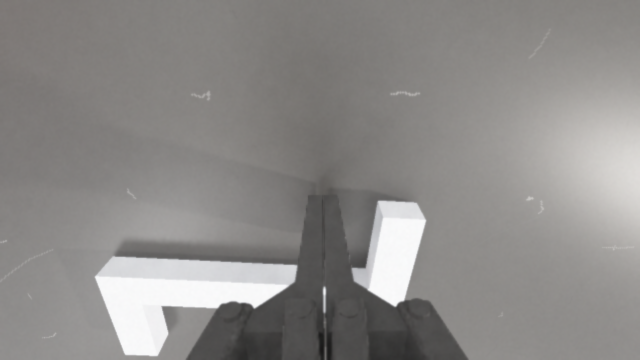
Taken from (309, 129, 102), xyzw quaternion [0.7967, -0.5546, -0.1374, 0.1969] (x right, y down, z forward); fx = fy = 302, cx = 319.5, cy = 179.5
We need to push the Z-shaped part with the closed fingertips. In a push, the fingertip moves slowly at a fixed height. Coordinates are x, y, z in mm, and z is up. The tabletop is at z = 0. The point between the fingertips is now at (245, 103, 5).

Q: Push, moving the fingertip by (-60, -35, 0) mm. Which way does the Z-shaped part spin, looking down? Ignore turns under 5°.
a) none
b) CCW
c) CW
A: c
